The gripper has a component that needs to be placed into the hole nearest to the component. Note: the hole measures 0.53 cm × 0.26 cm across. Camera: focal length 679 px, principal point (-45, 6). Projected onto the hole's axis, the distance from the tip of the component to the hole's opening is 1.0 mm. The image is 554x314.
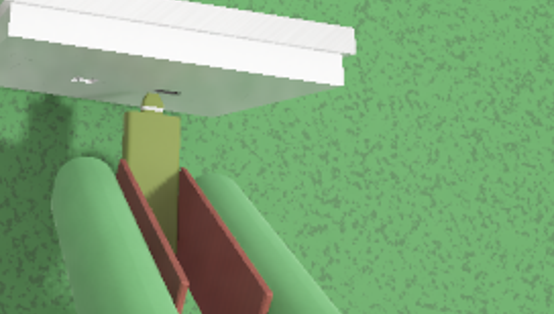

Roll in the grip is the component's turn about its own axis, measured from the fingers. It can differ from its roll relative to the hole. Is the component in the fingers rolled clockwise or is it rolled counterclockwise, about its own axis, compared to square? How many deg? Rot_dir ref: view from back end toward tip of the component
Unclear from this view: somewhere between 13 deg clockwise and 29 deg counterclockwise. I'd look again from closer, or from another side.

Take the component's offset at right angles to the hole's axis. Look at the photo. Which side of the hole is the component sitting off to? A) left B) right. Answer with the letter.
A

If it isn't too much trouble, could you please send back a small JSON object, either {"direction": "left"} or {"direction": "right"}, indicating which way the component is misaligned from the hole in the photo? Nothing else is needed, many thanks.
{"direction": "left"}

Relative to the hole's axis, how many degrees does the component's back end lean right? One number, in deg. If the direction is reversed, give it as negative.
0

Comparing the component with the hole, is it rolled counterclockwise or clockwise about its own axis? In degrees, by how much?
Can't tell exactly from this view: somewhere between 27 deg clockwise and 15 deg counterclockwise. A closer look or another angle would help.

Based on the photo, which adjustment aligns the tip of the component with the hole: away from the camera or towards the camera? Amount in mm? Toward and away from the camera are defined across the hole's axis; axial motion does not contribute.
Can't tell exactly from this view: somewhere between 0.0 mm and 10.0 mm away. A closer look or another angle would help.

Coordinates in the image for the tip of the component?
(152, 94)

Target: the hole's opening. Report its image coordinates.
(167, 92)

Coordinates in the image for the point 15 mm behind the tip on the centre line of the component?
(150, 164)

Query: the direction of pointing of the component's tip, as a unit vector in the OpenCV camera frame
[0.12, -0.94, 0.31]

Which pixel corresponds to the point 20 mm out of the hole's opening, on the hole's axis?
(164, 186)

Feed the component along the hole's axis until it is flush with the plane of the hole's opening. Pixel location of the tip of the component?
(152, 89)

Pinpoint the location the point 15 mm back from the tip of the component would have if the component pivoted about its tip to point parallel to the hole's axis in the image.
(150, 164)
